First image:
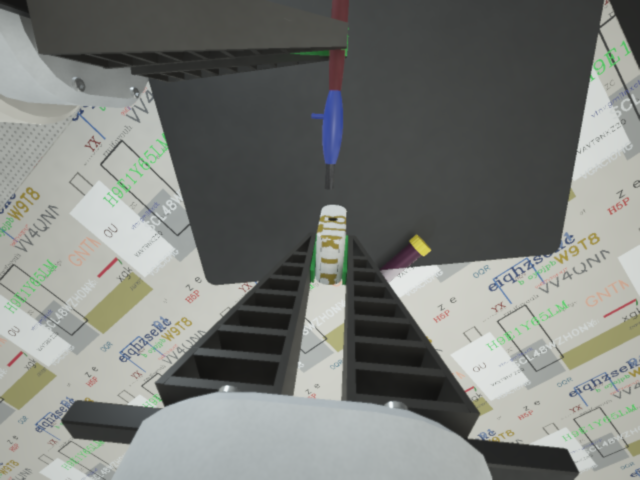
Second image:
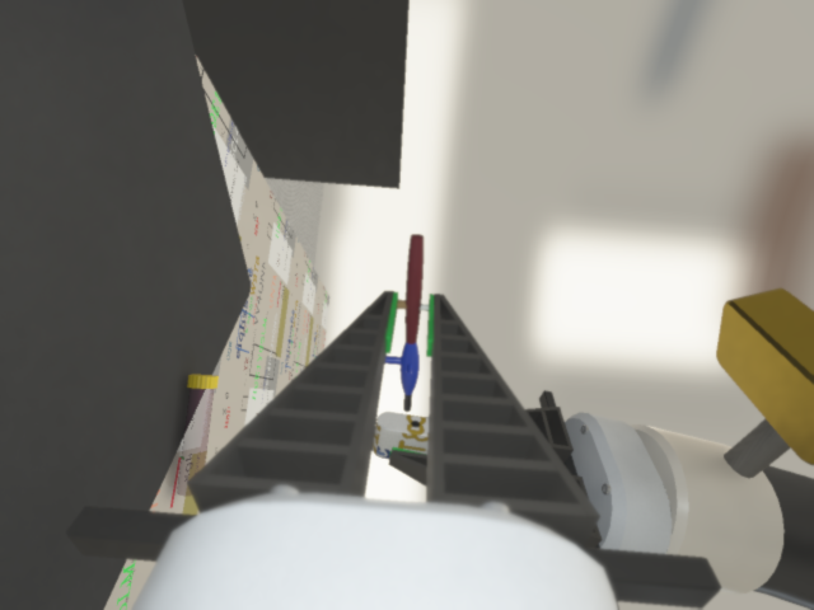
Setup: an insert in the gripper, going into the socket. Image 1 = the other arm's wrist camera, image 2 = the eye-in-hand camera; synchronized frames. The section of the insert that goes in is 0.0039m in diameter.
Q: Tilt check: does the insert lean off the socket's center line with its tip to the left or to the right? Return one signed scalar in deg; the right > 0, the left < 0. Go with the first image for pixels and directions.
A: -1

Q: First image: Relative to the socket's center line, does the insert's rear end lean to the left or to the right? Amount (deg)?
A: 1 degree right

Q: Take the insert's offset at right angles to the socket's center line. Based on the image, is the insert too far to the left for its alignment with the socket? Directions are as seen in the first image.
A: Yes

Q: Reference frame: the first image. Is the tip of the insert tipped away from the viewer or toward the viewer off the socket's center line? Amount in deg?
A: 7 degrees toward

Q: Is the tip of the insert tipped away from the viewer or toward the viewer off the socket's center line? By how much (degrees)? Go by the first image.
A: 7 degrees toward

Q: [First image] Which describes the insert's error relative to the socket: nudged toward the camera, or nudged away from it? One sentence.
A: It's nudged away from the camera.

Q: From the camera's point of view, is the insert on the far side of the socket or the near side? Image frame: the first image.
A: The far side
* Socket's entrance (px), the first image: (332, 219)
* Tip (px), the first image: (328, 188)
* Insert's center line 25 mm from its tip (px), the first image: (332, 128)
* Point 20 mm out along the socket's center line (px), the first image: (335, 174)
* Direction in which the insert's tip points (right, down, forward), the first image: [-0.06, 0.93, 0.36]
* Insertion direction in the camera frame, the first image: [-0.04, 0.88, 0.47]
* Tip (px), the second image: (407, 409)
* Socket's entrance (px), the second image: (415, 424)
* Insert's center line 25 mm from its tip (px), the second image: (409, 367)
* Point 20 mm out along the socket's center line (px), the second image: (423, 394)
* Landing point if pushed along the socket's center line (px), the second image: (403, 426)
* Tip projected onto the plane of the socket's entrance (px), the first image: (327, 213)

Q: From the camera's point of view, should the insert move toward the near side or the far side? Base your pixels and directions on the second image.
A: Toward the far side.

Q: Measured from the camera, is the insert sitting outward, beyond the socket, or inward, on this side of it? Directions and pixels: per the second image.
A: Inward
